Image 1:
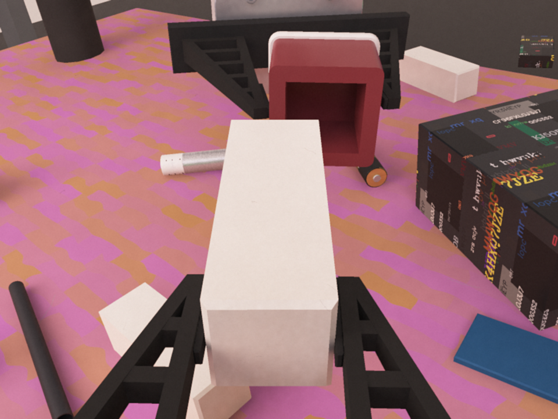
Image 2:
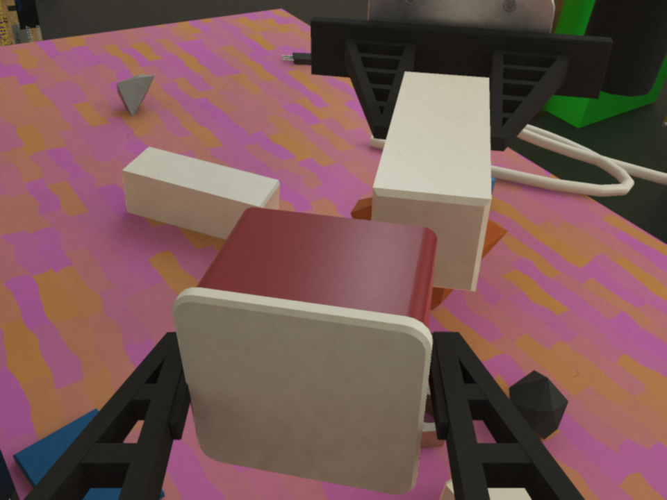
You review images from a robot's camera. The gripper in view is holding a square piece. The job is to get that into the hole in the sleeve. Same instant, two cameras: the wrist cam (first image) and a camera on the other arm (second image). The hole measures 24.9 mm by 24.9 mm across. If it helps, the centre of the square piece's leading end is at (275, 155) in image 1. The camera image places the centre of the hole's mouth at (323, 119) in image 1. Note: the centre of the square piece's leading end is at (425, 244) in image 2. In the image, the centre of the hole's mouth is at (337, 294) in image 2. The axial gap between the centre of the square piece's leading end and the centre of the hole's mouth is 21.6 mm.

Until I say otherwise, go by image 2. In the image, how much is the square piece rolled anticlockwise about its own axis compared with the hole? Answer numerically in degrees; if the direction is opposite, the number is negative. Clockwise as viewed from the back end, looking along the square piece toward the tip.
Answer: +1
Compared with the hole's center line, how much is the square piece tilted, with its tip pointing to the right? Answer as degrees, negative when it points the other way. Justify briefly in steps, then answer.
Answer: Tip at (425, 244)
50 mm back along its center line: (438, 142)
If it were straight, that would be at (444, 142)
The difference has a component of 5.7 px to the left
At about 3.65 px/mm, that's 5.7 / 3.65 = 1.6 mm
Its back end leans asin(1.6 / 50) = 2° that way, so its tip points to the right
Final answer: +2
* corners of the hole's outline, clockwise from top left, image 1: (285, 81), (366, 83), (359, 153), (284, 151)
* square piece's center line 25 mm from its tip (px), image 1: (274, 206)
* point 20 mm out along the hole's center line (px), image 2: (357, 236)
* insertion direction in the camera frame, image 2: [-0.21, 0.57, -0.80]
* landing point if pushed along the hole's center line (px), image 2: (413, 309)
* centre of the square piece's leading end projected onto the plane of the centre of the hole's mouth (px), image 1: (278, 121)
